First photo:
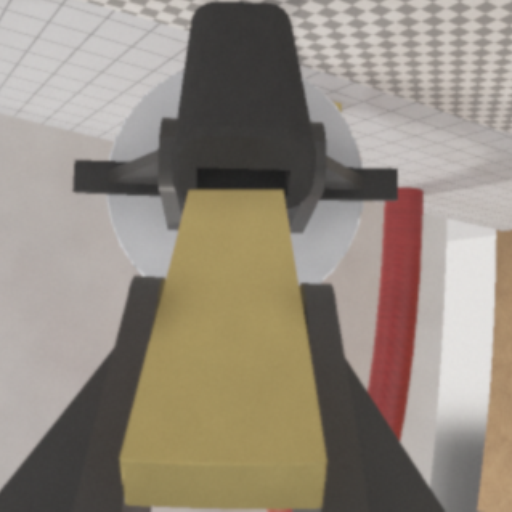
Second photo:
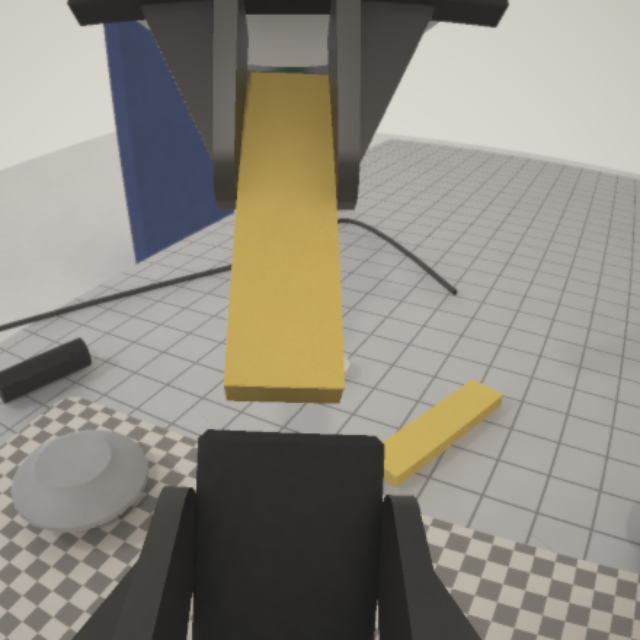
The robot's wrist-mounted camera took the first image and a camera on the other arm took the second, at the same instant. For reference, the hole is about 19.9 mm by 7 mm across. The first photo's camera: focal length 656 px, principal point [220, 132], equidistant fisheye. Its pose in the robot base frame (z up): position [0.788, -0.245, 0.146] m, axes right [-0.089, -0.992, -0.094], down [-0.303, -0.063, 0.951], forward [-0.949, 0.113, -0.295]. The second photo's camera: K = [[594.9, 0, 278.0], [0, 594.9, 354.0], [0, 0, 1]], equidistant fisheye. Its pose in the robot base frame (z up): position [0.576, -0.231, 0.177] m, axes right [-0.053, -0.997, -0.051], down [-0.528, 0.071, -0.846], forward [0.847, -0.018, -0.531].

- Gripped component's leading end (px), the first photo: [235, 204]
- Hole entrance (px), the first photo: [243, 182]
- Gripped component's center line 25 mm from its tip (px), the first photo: [233, 253]
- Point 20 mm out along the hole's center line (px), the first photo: [244, 245]
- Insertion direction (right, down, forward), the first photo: [0.02, -0.54, 0.84]
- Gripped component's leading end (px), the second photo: [283, 395]
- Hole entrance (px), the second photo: [291, 432]
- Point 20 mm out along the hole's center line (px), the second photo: [295, 313]
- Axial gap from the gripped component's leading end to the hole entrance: 6.1 mm
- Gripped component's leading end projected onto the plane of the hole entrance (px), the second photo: [282, 432]
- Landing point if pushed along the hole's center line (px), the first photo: [235, 186]

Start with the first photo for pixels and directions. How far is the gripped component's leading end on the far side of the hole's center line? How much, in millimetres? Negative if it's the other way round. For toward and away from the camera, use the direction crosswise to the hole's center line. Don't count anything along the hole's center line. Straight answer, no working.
1.2

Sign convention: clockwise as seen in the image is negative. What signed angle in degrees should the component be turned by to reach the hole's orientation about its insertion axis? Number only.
-2

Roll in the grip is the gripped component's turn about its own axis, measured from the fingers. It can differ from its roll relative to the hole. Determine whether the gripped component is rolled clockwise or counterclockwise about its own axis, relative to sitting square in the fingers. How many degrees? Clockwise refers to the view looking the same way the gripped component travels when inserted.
2° counterclockwise

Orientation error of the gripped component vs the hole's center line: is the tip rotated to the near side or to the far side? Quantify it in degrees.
20° to the far side

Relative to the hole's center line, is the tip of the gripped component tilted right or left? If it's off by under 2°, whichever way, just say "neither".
neither
